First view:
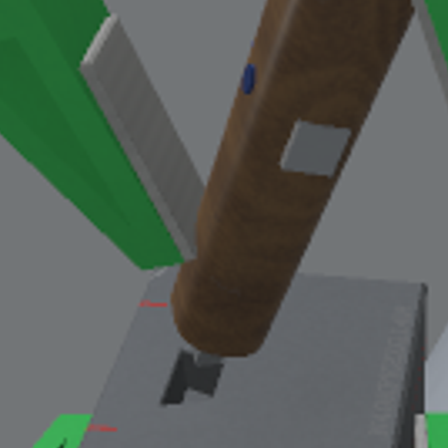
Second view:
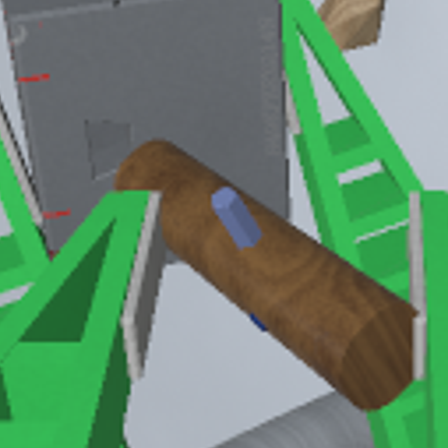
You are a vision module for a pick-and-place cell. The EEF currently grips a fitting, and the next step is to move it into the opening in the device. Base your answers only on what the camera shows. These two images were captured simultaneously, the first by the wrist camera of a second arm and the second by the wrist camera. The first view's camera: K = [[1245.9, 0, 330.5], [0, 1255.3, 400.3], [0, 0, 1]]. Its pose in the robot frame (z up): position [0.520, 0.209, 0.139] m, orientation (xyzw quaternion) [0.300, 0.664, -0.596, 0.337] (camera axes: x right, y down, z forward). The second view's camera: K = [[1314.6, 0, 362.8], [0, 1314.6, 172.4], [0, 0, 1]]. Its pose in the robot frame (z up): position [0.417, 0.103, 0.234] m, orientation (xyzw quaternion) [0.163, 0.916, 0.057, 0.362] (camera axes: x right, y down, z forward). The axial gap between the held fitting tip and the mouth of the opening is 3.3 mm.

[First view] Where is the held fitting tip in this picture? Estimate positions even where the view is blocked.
[203, 355]
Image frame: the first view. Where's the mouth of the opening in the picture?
[194, 378]
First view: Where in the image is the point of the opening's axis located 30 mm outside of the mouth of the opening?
[152, 103]
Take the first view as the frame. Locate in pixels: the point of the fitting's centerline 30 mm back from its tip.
[304, 93]
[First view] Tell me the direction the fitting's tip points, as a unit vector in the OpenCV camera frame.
[-0.34, 0.65, 0.68]
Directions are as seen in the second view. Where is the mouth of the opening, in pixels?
[111, 147]
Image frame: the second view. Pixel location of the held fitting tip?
[127, 162]
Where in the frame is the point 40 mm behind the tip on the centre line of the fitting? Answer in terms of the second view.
[357, 336]
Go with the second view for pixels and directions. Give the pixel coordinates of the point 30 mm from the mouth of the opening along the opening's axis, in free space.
[162, 310]
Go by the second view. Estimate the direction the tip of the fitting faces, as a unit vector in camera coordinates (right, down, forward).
[-0.64, -0.40, 0.66]
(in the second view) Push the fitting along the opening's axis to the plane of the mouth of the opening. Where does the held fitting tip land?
[122, 147]
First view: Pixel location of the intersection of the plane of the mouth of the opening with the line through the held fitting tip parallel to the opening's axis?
[206, 381]
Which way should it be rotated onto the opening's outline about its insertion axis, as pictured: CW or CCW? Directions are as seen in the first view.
CW
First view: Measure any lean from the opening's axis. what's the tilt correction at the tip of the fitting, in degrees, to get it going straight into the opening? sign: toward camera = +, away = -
+6°
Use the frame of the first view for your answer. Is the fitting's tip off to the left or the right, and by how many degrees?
The left, 21°
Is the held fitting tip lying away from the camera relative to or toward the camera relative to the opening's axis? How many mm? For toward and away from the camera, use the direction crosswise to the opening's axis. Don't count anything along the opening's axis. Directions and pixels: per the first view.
toward, 0.6 mm
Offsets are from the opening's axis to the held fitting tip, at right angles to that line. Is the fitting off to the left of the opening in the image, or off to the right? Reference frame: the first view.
It's off to the right.
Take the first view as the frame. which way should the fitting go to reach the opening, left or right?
left
